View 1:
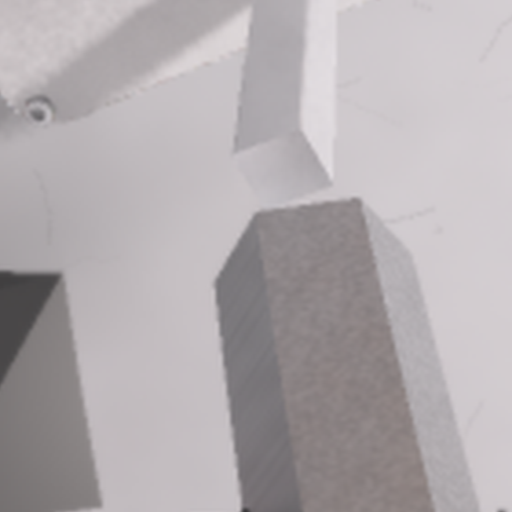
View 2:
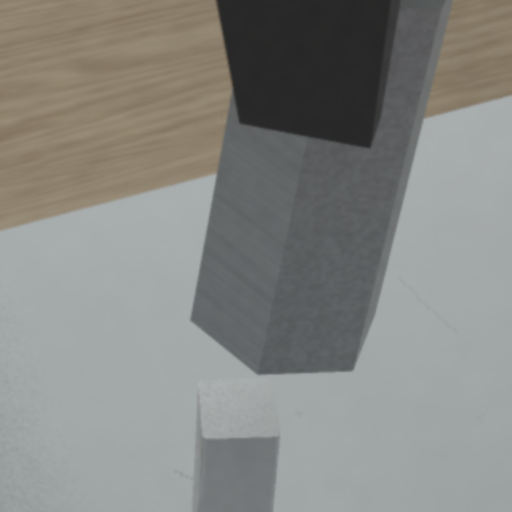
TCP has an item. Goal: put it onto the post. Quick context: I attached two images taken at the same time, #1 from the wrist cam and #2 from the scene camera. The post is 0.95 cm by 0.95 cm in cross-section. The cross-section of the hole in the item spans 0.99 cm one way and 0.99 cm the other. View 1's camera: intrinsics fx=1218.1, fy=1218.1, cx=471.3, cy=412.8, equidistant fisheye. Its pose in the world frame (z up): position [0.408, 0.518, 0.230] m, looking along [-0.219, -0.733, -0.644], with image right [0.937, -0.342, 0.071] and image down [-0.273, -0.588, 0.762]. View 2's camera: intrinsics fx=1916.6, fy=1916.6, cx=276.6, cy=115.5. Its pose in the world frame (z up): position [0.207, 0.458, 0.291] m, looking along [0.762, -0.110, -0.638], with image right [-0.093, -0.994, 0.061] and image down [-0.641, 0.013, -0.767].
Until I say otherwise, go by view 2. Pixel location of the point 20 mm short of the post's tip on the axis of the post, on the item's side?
(247, 291)
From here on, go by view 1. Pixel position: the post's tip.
(282, 170)
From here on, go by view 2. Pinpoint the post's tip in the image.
(238, 407)
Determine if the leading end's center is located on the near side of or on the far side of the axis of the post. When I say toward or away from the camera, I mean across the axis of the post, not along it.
Far side
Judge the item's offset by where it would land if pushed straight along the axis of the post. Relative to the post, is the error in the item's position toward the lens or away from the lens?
Away from the lens
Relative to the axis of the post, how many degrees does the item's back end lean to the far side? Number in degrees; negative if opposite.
+7.6
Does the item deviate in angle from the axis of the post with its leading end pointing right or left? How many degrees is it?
5.7° left
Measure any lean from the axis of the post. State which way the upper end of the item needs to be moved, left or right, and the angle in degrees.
Left, 5.7 degrees
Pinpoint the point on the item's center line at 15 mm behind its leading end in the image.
(305, 218)
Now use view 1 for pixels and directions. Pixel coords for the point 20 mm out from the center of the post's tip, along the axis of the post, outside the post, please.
(275, 284)
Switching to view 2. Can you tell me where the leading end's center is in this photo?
(283, 319)
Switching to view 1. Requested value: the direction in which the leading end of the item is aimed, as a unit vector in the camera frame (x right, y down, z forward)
[-0.22, -0.79, 0.57]
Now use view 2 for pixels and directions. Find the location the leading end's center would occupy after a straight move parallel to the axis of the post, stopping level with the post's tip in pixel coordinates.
(276, 394)
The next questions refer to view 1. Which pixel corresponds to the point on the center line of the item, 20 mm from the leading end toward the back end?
(338, 401)
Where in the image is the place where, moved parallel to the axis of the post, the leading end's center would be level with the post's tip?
(315, 193)
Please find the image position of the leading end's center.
(312, 265)
